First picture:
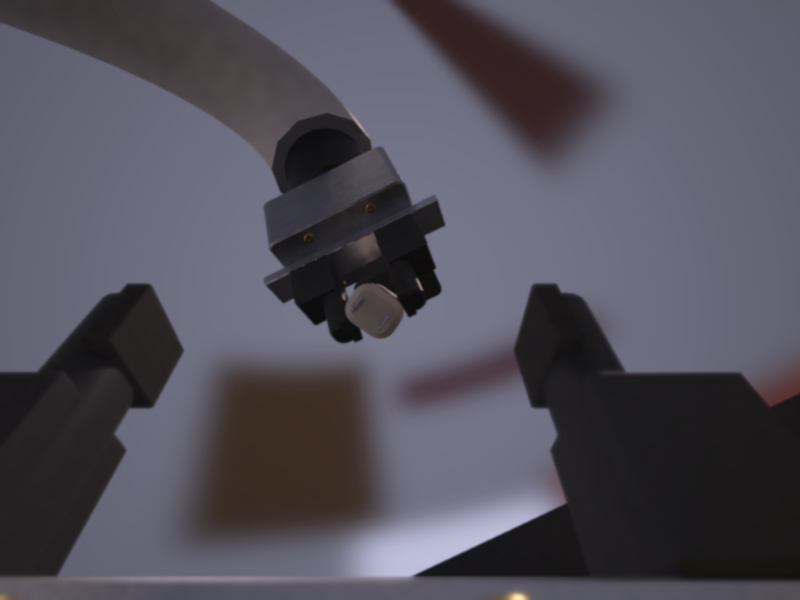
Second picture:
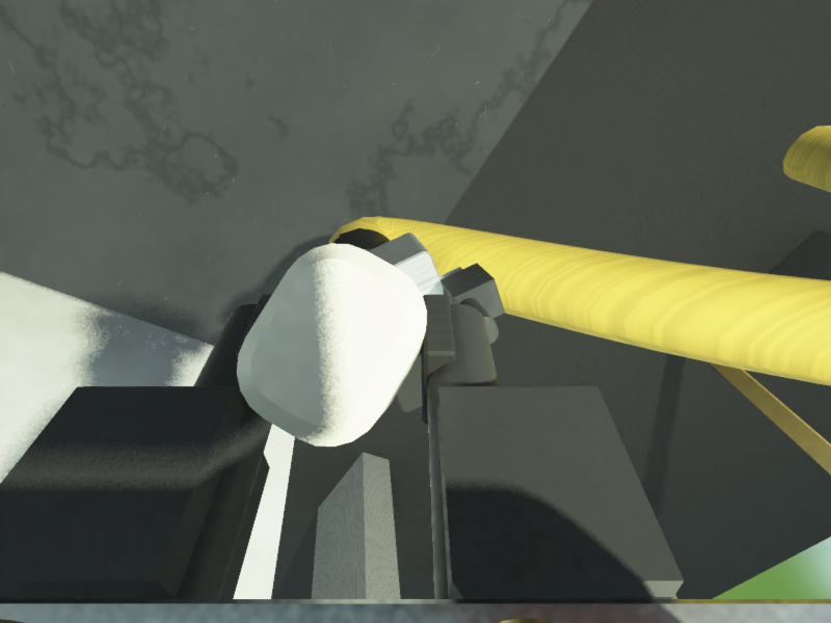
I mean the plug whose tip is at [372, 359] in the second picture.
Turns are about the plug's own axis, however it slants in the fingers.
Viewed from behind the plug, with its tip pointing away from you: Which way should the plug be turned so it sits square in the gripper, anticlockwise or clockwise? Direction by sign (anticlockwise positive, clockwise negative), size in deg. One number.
+30

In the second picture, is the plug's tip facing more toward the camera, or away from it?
away
